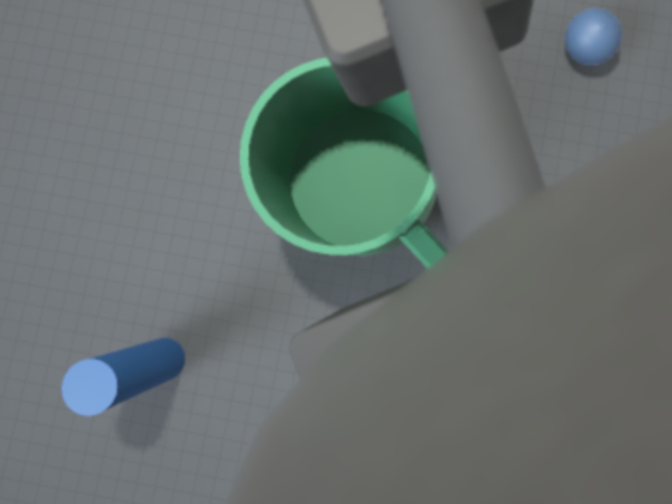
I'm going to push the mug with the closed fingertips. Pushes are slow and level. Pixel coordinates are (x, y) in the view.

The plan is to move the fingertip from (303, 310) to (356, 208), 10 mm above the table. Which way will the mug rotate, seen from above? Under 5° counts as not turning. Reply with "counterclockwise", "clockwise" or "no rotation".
no rotation

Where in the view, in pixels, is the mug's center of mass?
(362, 179)
